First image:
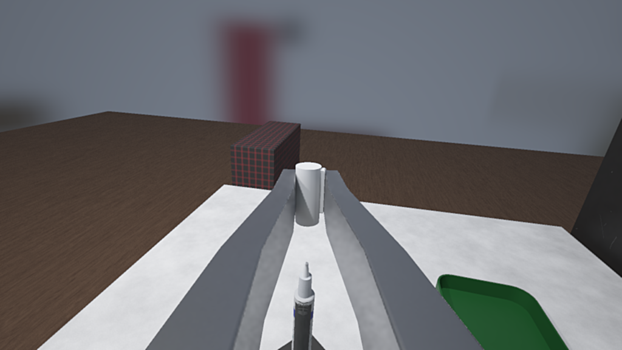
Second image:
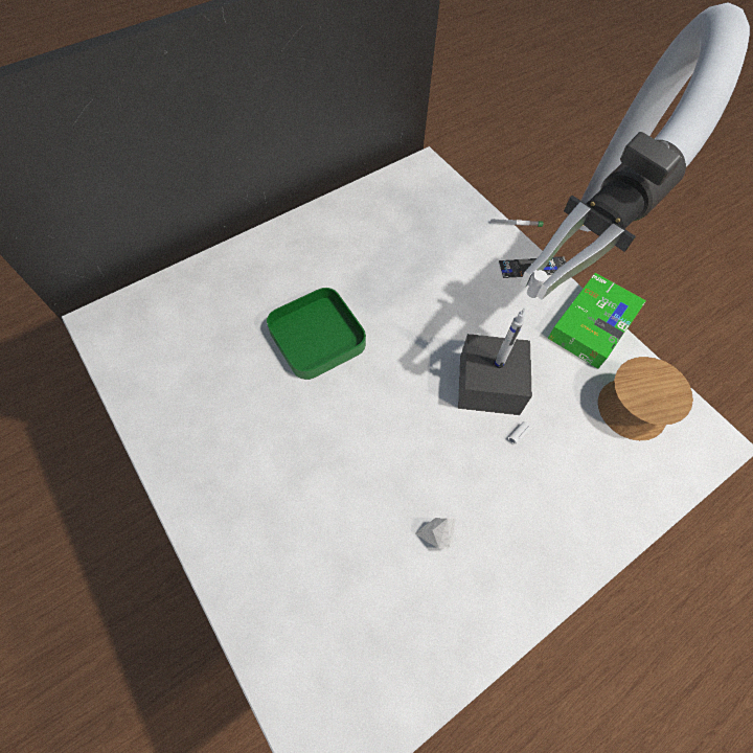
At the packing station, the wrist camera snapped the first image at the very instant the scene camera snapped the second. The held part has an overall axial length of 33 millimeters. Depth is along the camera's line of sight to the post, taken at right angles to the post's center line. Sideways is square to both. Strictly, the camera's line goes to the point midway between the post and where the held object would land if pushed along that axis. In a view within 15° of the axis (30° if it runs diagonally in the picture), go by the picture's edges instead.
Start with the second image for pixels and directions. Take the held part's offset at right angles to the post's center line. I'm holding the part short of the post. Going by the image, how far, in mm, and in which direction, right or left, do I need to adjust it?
1 mm, left

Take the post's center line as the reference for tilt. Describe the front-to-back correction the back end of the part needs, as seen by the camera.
Leaning away from the camera

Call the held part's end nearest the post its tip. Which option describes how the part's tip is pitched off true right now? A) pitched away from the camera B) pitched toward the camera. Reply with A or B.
A

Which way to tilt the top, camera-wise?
Away from the camera.
